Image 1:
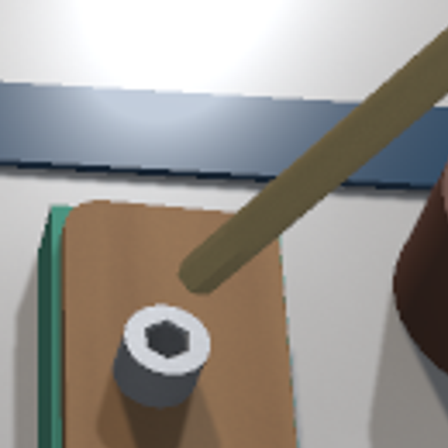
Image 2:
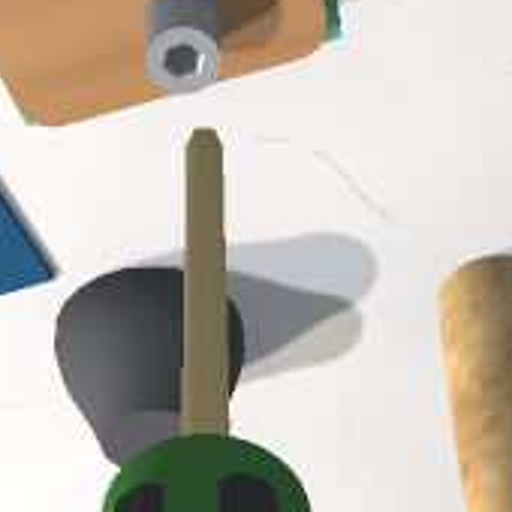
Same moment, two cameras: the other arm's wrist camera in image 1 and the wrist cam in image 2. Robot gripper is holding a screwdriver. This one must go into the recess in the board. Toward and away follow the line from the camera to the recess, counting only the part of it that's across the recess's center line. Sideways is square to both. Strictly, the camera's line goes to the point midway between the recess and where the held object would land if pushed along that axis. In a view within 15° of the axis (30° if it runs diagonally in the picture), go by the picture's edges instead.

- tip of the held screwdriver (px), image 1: (193, 279)
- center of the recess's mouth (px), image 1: (167, 339)
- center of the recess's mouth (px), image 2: (183, 61)
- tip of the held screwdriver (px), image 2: (204, 144)
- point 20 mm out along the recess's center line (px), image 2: (189, 175)
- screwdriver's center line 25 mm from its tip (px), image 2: (204, 233)
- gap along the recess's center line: 15.0 mm
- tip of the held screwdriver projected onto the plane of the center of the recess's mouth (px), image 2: (199, 60)
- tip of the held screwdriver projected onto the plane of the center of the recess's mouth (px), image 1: (164, 353)

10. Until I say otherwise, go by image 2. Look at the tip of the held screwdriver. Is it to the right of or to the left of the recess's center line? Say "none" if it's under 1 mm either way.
right

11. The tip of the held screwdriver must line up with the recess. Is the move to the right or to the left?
left

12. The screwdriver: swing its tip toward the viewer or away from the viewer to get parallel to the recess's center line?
toward

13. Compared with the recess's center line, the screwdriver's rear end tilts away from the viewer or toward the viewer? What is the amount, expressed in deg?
21 degrees toward

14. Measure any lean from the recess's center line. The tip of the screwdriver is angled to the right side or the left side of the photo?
It is angled to the right side.

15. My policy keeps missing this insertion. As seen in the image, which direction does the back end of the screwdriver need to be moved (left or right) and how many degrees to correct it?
Right, 2 degrees

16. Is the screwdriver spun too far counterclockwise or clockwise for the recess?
Clockwise

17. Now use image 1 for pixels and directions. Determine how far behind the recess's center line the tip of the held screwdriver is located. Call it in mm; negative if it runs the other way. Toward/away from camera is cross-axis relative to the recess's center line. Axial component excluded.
-2.3
